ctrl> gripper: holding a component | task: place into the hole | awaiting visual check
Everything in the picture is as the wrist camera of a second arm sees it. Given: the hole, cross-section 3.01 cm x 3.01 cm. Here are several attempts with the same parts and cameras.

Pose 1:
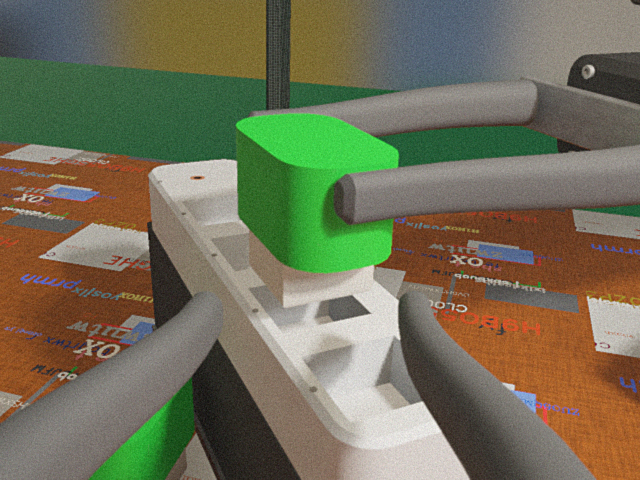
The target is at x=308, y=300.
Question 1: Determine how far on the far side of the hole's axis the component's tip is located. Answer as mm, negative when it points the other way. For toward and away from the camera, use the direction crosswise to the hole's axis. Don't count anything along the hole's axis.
0

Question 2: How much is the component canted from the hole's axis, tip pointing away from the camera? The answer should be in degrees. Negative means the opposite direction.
0.0

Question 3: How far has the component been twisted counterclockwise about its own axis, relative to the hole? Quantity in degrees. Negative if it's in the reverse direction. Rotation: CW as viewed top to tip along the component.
0.0

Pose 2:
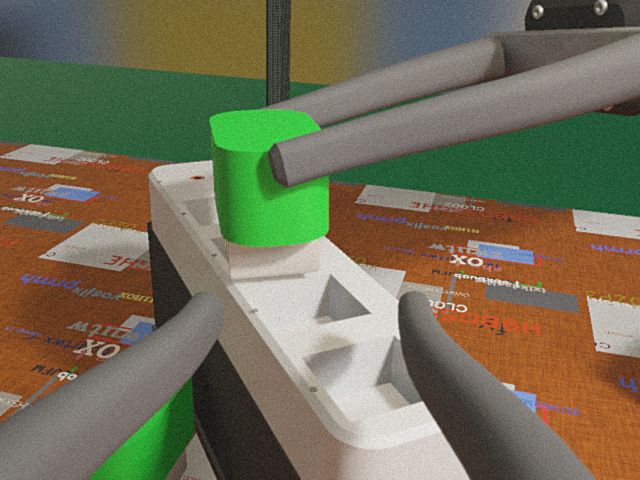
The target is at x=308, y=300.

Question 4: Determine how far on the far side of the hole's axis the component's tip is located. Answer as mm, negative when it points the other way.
+23

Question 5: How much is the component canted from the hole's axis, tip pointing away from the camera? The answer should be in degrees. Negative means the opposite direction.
-1.4

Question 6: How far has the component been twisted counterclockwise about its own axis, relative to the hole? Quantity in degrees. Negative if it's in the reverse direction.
-13.5

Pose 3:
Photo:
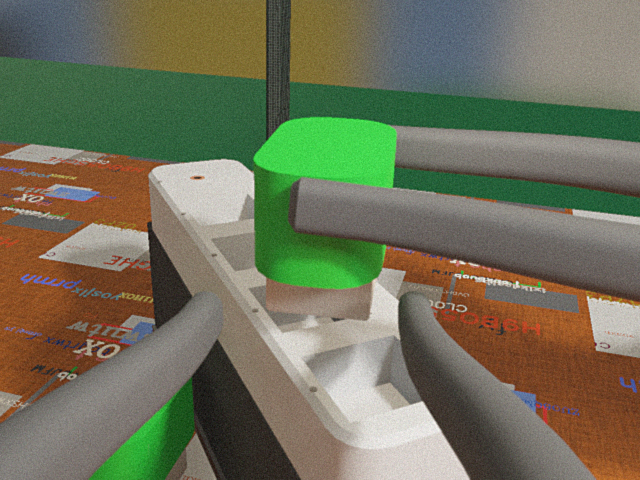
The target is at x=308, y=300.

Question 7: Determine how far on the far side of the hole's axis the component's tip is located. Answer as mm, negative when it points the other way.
-11

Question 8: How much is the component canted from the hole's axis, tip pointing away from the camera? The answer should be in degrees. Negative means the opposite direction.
0.0

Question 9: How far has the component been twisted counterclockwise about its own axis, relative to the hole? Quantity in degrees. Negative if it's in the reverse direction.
-34.0

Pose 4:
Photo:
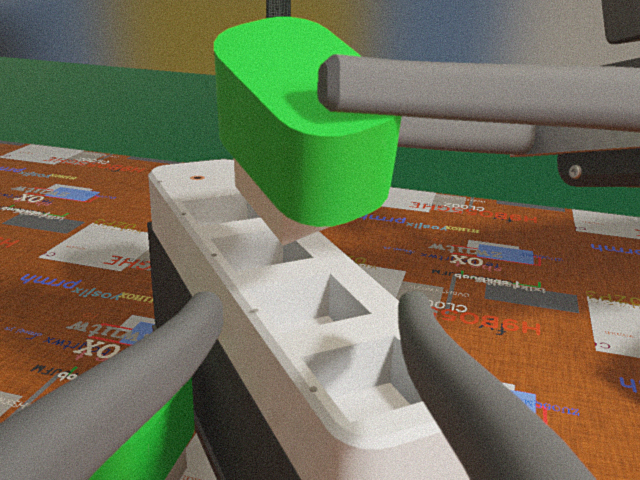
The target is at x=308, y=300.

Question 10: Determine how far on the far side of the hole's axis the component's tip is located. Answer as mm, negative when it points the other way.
+6

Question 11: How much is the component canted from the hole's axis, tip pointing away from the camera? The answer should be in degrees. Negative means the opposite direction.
+21.1

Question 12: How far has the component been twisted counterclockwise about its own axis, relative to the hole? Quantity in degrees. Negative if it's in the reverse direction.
+8.5

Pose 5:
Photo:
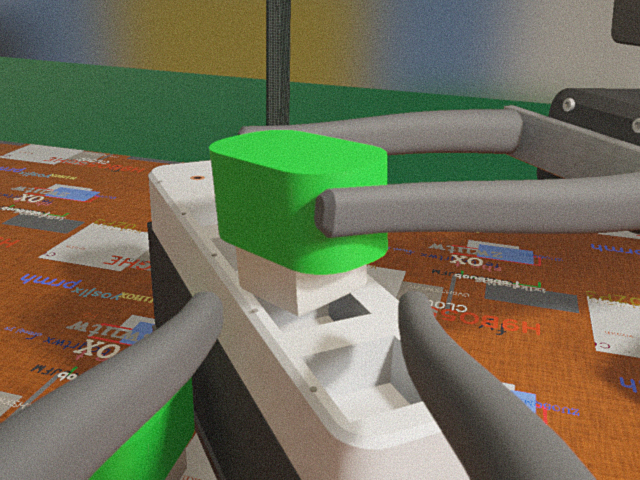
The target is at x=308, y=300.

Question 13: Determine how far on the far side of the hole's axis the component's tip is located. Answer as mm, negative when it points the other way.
+4

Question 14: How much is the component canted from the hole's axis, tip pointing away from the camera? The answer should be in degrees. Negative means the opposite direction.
-1.9

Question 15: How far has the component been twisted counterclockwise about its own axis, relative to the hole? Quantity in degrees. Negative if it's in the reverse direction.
+17.8
